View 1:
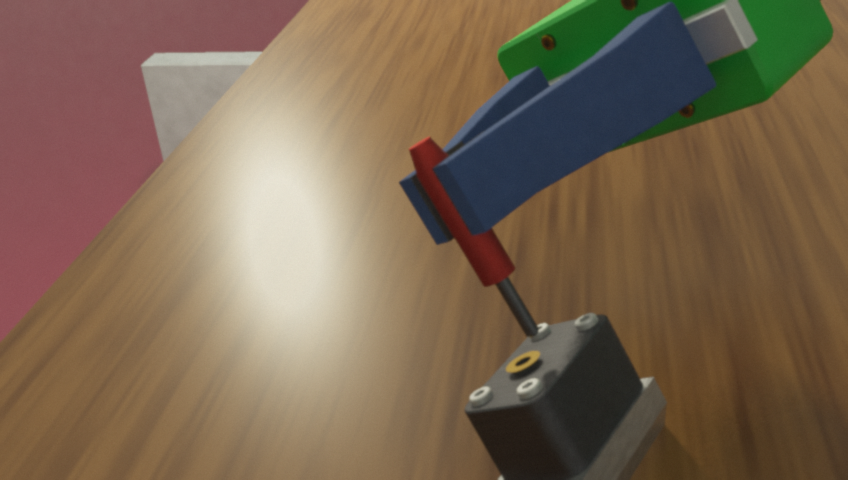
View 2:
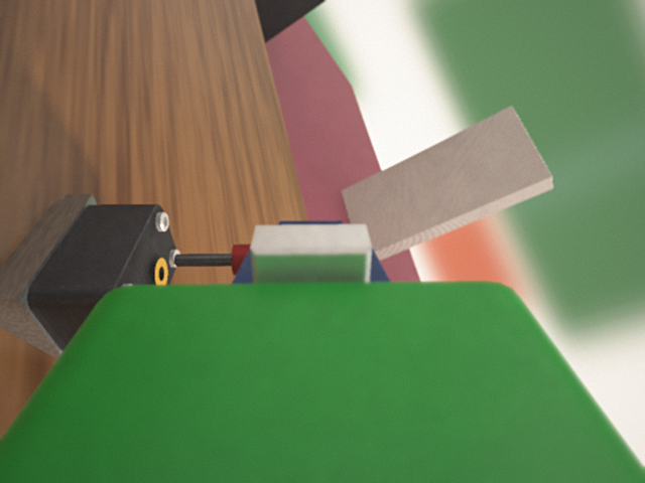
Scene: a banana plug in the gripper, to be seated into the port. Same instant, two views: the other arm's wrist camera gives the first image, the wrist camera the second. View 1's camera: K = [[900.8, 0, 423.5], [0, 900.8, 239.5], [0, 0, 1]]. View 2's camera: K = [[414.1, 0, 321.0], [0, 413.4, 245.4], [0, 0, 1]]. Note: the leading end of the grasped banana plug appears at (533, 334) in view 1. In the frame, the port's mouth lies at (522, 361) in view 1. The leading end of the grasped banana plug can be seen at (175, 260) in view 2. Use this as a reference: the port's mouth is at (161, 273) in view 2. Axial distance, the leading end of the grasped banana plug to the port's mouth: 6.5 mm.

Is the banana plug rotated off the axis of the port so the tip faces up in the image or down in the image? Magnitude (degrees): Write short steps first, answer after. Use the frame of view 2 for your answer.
Tip at (175, 260)
10 mm back along its center line: (208, 260)
If it were straight, that would be at (207, 260)
The difference has a component of 0.3 px up in the image
At about 3.26 px/mm, that's 0.3 / 3.26 = 0.1 mm
Its back end leans asin(0.1 / 10) = 1° that way, so its tip points down in the image
=> down, 1°
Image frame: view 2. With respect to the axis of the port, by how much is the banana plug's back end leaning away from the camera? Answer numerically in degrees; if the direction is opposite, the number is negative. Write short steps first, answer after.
If it were straight, the banana plug would be seen about 70° from end-on
It's seen about 72° from end-on
Its back end leans 72 - 70 = 2° away from the camera, so its tip points towards the camera
=> +2
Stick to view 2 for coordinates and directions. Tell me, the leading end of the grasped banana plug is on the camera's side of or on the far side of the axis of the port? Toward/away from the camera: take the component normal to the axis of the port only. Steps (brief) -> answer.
View 2: tip at (175, 260), port at (161, 273)
View 1: tip at (533, 334), port at (522, 361)
Let g be the gap along the axis, d the offset away from view 2's camera, and s the offset downward in view 2
s ≈ -4.1 mm
In view 2 it looks 3.8 mm out along the axis: 0.93 g + 0.37 d + 0.01 s = 3.8
In view 1 it looks 5.9 mm across the axis (right is positive): -1.0 d - 0.03 s = 5.9
Solving: g = 6.4 mm, d = -5.8 mm
=> camera's side
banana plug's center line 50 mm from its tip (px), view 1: (435, 169)
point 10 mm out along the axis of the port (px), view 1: (505, 329)
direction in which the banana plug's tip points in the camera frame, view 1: [0.51, 0.84, 0.18]
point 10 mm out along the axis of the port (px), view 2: (192, 273)
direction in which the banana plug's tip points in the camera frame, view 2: [-1.00, 0.01, -0.02]
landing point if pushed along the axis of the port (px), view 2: (154, 260)
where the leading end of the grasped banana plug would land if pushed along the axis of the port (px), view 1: (545, 355)
